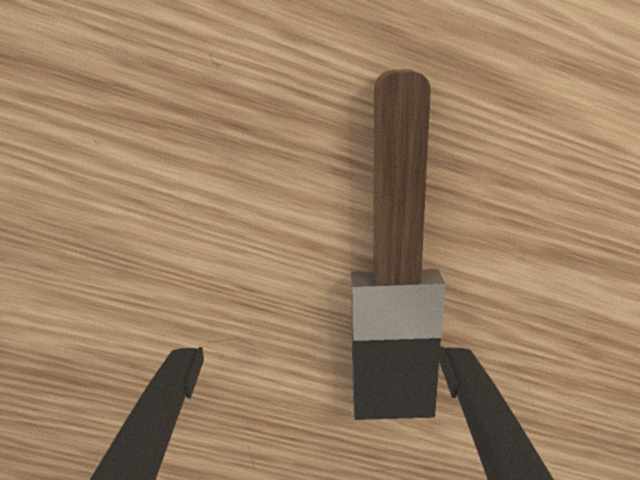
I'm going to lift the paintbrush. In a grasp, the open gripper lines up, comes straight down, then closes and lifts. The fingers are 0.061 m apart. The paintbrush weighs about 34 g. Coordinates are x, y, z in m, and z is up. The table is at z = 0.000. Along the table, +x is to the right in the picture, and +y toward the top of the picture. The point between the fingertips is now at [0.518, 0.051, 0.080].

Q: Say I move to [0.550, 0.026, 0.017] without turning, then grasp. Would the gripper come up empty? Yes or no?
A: Yes
